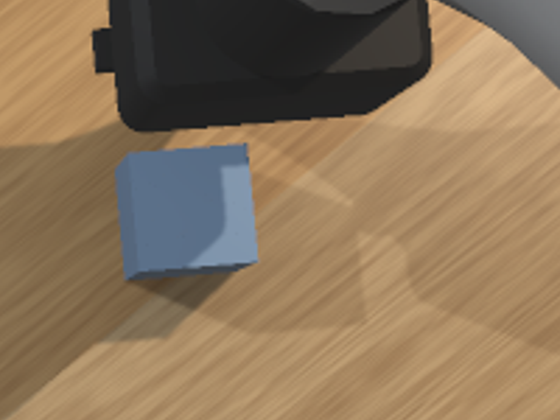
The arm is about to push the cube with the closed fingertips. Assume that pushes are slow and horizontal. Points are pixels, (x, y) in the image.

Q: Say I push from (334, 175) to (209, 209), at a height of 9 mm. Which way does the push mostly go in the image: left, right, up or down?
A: left

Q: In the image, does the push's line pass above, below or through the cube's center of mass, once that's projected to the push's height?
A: Through it

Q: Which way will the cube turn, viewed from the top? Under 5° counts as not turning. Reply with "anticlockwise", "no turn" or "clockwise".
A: no turn
